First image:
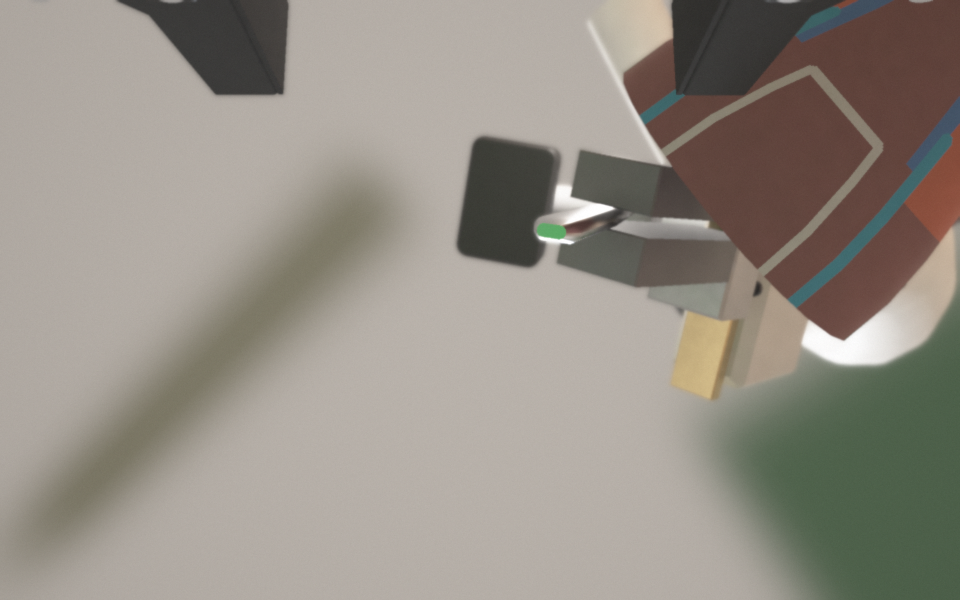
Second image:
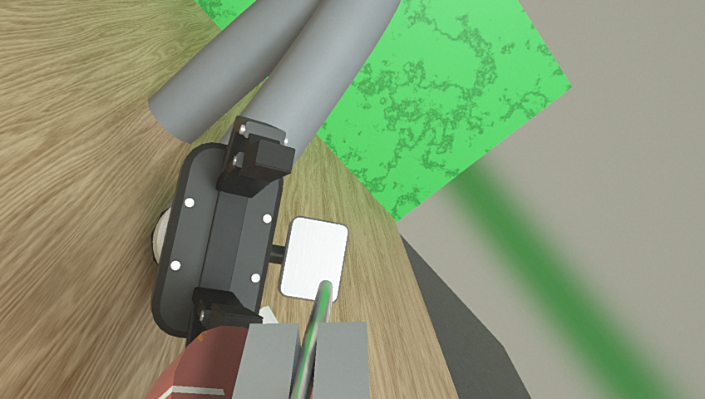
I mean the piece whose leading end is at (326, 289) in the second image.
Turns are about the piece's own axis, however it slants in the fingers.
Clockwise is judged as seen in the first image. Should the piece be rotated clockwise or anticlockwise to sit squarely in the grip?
clockwise
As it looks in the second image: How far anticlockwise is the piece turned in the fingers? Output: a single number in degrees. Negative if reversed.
-5
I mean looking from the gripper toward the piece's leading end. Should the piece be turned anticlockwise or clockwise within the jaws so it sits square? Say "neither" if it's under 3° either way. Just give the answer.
anticlockwise
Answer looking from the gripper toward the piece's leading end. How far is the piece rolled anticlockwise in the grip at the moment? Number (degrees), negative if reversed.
-5
